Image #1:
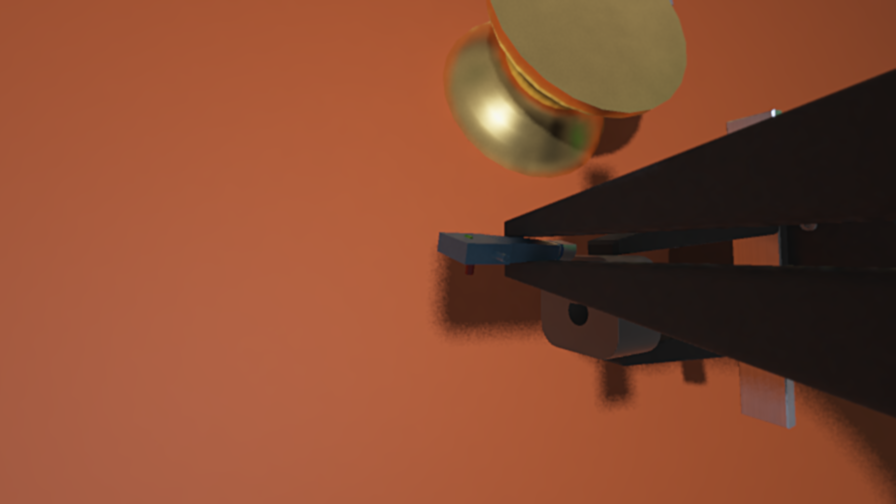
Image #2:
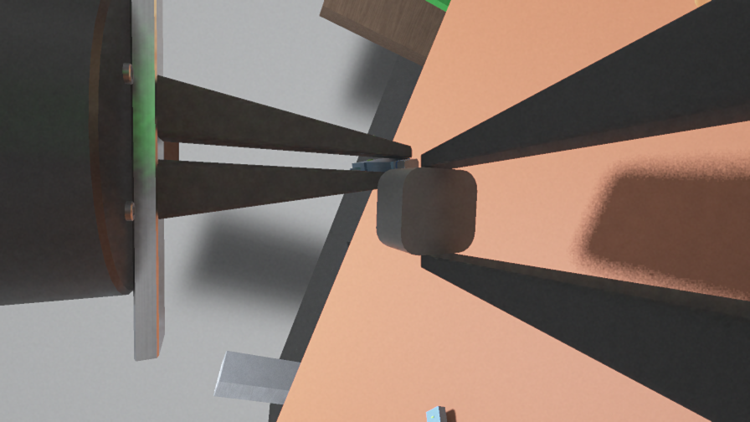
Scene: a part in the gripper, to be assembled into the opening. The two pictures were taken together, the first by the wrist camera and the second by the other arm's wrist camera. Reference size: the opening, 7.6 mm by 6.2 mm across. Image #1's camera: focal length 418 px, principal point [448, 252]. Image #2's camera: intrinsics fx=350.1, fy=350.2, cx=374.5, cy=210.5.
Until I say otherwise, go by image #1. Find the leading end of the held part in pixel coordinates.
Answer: [568, 249]
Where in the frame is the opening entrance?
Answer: [578, 312]
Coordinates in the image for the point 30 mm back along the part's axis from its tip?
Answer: [477, 247]
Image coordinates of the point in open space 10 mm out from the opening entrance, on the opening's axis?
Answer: [550, 315]
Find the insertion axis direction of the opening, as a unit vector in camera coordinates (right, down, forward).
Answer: [0.88, -0.01, 0.47]
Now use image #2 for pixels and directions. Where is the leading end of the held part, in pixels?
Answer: [411, 164]
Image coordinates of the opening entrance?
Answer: [410, 213]
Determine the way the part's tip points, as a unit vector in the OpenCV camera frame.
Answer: [0.46, 0.10, -0.88]
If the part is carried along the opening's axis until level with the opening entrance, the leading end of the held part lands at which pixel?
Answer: [415, 164]
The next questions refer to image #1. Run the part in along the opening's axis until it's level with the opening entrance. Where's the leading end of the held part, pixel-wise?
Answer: [574, 249]
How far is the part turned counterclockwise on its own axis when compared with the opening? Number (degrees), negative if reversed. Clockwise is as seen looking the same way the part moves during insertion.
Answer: -12
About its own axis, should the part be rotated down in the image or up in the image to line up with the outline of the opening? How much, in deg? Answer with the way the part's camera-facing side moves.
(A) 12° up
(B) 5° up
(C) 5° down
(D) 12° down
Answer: A
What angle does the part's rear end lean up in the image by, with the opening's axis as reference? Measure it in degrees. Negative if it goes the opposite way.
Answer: +1
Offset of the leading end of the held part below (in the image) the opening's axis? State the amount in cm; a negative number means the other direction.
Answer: -1.76
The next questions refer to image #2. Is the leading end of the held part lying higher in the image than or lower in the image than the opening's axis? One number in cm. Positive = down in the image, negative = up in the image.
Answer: -1.76
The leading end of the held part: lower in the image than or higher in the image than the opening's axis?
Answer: higher
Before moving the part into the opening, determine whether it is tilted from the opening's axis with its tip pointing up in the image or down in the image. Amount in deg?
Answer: down, 1°
